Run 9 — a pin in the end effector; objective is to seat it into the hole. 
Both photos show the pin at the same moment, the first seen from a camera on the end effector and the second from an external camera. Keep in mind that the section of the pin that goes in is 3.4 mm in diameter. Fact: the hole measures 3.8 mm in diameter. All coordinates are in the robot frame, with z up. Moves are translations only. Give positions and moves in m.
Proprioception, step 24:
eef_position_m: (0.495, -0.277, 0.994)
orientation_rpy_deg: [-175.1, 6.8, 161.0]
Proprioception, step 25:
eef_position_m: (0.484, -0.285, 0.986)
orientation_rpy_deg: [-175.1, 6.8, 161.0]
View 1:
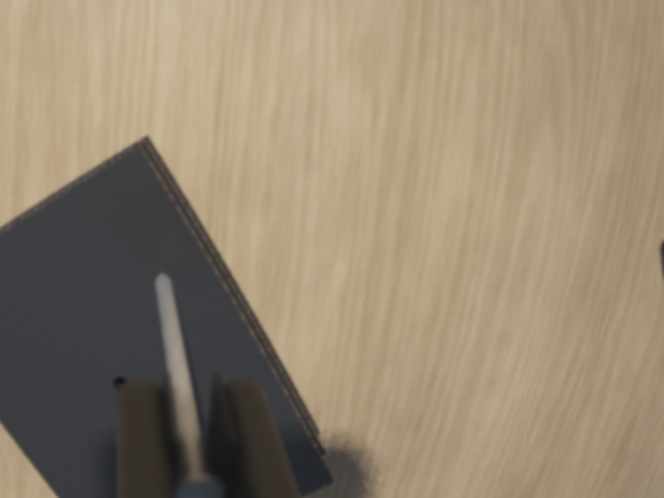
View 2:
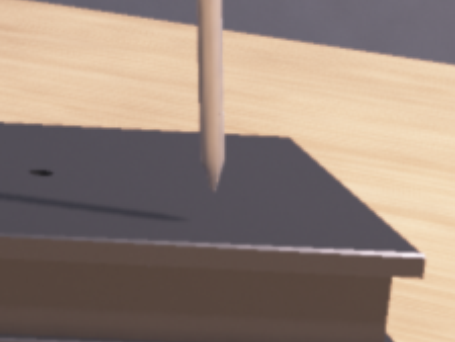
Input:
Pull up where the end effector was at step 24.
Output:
(0.495, -0.277, 0.994)
